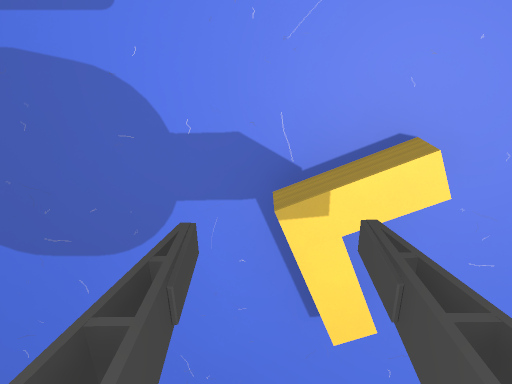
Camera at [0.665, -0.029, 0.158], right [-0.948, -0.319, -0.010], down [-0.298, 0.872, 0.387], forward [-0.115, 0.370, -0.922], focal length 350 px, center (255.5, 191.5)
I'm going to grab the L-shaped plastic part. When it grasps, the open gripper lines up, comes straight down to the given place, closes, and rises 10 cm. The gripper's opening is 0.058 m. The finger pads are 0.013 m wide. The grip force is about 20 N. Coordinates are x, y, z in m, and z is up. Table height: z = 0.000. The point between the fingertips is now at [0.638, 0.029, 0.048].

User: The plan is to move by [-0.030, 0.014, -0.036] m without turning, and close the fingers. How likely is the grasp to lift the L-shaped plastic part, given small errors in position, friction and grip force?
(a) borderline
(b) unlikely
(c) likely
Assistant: c
